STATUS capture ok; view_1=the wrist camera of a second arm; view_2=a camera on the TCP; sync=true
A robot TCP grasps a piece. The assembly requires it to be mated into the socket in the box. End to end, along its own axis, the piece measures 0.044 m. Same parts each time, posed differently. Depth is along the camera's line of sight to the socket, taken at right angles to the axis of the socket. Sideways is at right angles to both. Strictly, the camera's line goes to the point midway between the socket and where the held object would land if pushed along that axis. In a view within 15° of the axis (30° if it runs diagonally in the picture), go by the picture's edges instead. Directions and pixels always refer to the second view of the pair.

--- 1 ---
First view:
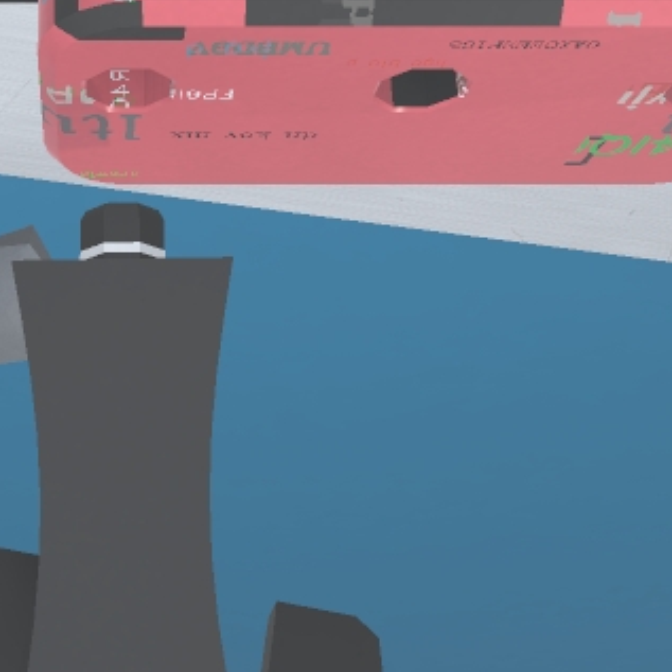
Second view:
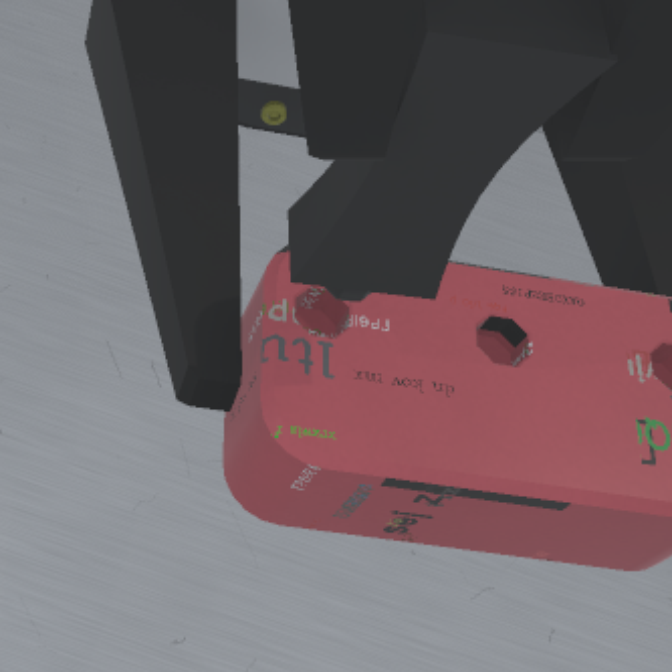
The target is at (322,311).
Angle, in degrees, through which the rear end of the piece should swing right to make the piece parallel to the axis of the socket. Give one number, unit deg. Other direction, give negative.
0
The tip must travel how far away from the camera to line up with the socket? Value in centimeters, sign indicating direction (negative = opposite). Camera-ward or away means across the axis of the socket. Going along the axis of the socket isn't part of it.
0.19
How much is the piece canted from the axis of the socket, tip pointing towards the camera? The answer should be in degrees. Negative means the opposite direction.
0
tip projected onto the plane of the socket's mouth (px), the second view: (318,323)
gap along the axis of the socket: 1.02 cm

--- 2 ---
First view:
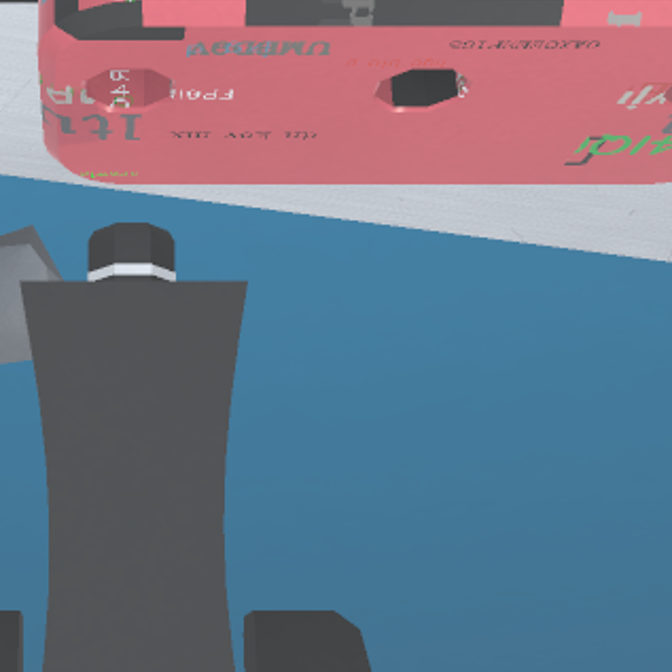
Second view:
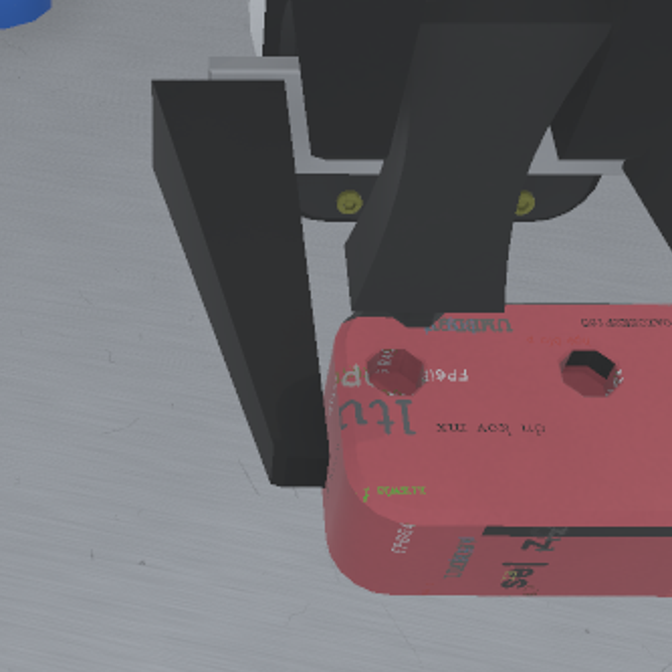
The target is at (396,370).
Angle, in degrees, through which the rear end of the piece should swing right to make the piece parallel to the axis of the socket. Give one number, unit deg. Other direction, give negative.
0
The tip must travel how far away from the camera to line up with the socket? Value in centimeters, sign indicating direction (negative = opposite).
0.00
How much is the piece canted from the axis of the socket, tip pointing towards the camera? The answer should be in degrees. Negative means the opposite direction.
0
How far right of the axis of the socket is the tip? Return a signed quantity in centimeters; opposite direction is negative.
0.00
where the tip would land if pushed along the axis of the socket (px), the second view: (396,370)
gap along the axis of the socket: 1.26 cm

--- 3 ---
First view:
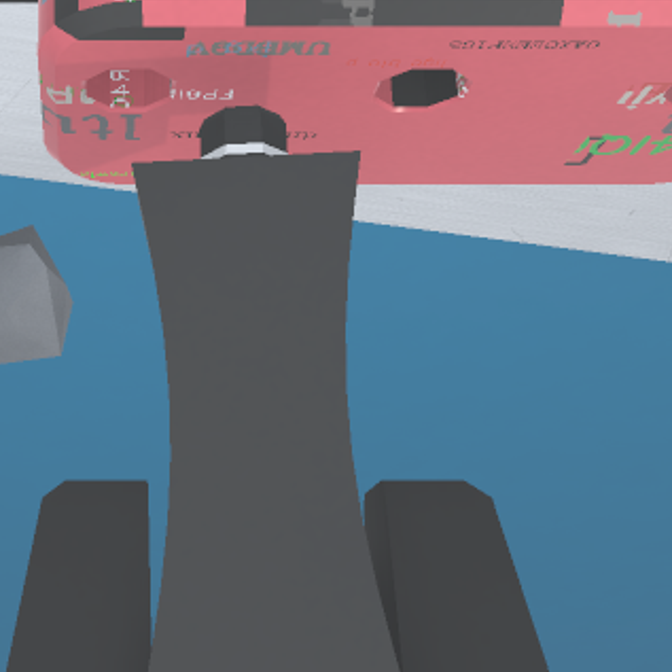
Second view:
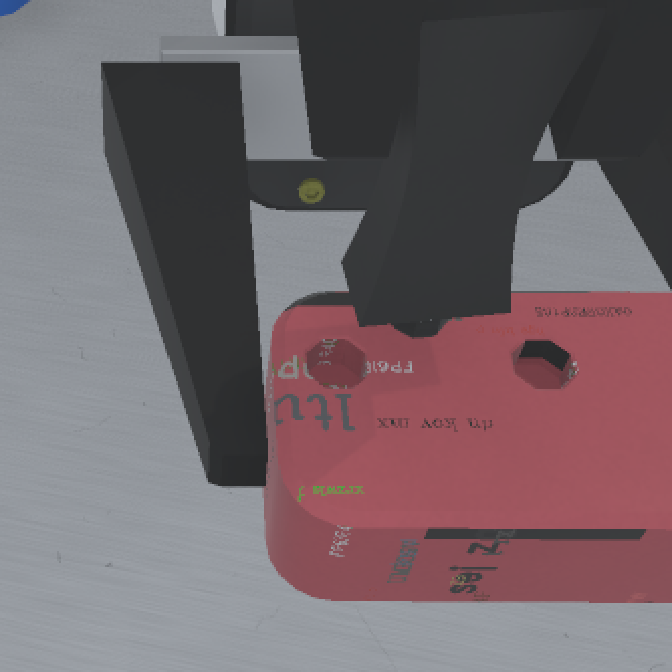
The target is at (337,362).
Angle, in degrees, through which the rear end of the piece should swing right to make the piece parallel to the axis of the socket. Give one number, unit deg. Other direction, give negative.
1
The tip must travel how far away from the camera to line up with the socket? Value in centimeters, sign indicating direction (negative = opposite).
-0.53
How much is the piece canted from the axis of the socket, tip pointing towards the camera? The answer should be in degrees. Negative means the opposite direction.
3
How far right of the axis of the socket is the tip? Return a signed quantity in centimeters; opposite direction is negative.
0.74
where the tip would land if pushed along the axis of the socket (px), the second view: (409,341)
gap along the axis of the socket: 0.45 cm

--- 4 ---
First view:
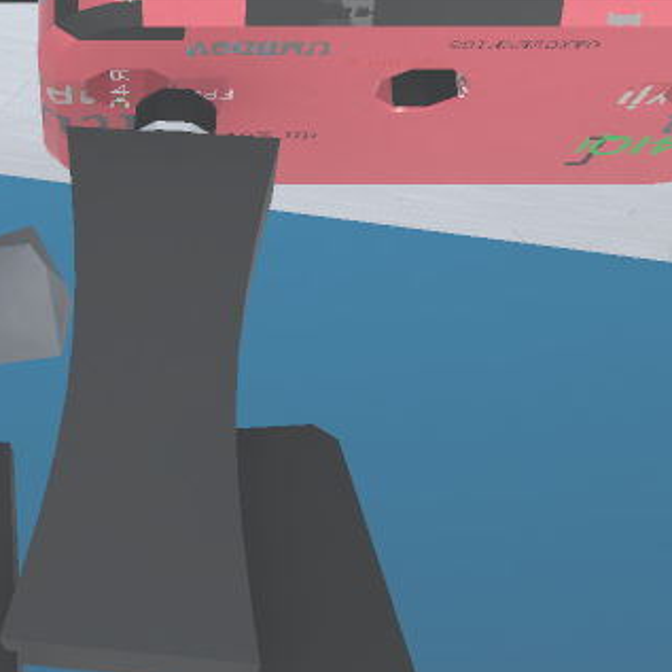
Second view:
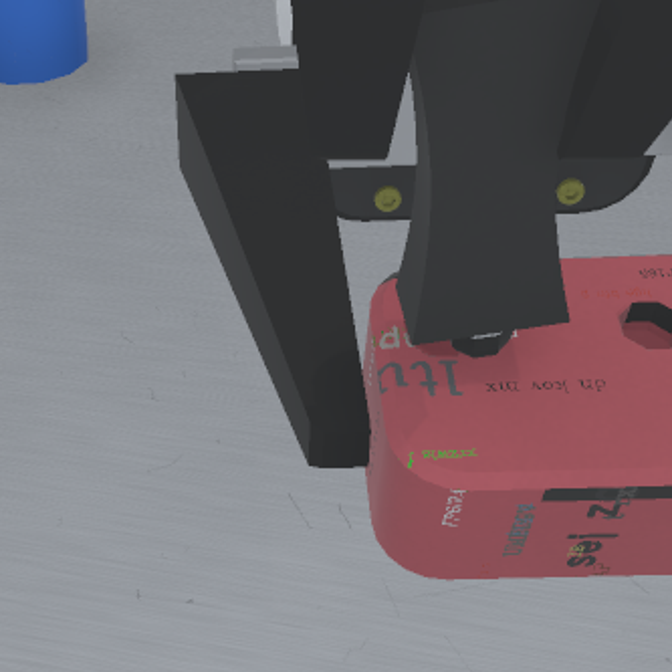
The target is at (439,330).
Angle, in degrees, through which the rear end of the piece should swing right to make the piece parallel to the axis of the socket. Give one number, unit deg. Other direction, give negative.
8
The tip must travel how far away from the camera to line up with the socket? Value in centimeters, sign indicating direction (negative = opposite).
0.06
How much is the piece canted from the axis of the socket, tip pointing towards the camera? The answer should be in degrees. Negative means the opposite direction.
4
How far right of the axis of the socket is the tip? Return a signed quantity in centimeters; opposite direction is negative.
0.44
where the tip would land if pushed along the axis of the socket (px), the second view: (477,342)
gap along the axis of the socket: 0.06 cm
